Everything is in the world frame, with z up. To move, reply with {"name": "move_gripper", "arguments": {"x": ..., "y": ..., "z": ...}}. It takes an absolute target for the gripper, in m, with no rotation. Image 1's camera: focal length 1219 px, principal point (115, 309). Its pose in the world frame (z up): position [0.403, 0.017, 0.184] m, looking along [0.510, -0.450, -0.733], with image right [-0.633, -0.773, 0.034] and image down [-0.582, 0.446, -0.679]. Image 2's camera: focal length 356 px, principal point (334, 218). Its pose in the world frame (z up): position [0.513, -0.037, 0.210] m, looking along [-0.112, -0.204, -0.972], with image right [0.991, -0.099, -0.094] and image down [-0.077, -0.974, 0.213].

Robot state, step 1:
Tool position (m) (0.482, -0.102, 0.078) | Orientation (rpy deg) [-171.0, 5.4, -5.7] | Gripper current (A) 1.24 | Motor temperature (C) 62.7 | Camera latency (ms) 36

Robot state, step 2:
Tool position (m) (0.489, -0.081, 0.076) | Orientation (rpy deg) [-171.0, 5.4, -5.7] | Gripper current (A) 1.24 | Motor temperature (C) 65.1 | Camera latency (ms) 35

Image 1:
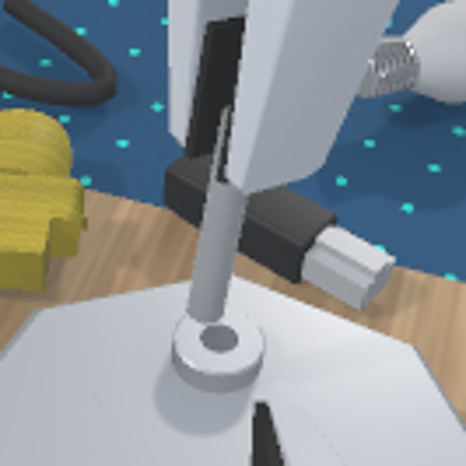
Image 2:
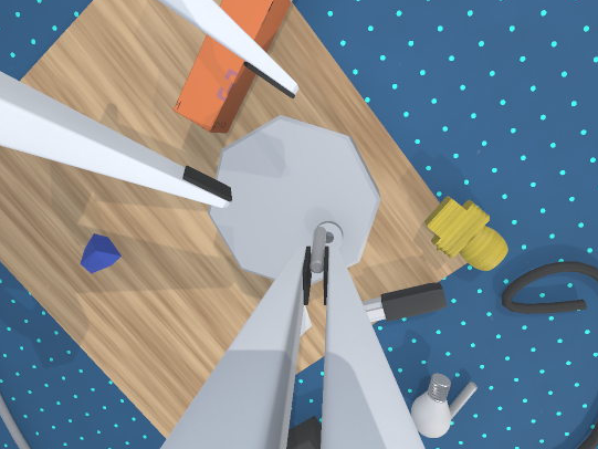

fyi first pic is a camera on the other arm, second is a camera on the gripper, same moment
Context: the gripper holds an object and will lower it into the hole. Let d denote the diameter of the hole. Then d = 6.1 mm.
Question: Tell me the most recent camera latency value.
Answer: 35 ms

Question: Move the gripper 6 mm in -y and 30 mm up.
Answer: {"name": "move_gripper", "arguments": {"x": 0.489, "y": -0.087, "z": 0.106}}

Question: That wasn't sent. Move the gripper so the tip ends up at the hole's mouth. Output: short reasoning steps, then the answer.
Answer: Now at (0.489, -0.081, 0.076)
Move by (0.002, -0.006, -0.011)
x: 0.489 + 0.002 = 0.491
y: -0.081 - 0.006 = -0.087
z: 0.076 - 0.011 = 0.065
Answer: {"name": "move_gripper", "arguments": {"x": 0.491, "y": -0.087, "z": 0.065}}

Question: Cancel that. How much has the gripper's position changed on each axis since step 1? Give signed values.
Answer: (0.007, 0.021, -0.002)
